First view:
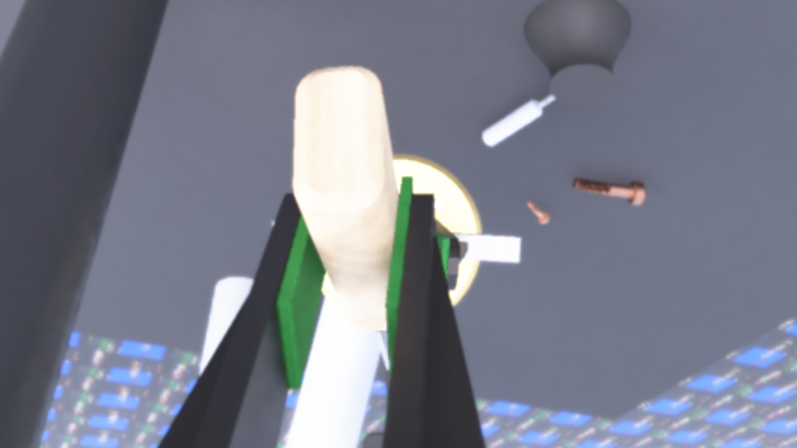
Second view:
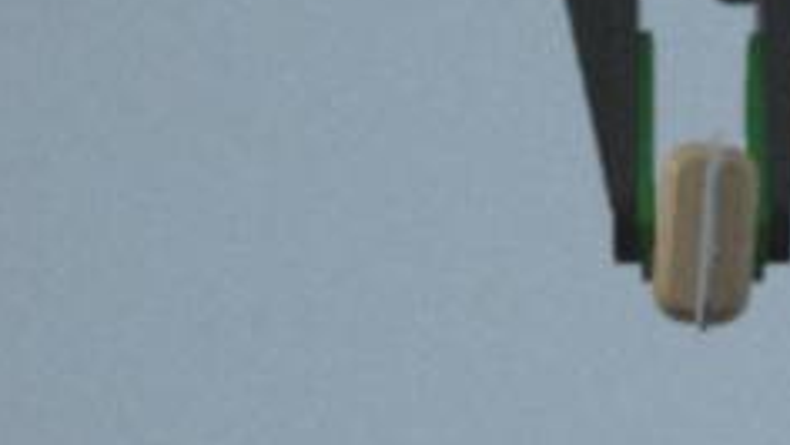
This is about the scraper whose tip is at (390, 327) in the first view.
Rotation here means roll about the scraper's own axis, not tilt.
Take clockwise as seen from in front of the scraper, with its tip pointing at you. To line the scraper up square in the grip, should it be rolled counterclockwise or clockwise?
counterclockwise

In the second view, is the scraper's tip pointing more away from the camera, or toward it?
toward

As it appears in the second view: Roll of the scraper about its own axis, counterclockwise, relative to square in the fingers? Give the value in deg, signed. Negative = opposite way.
-5
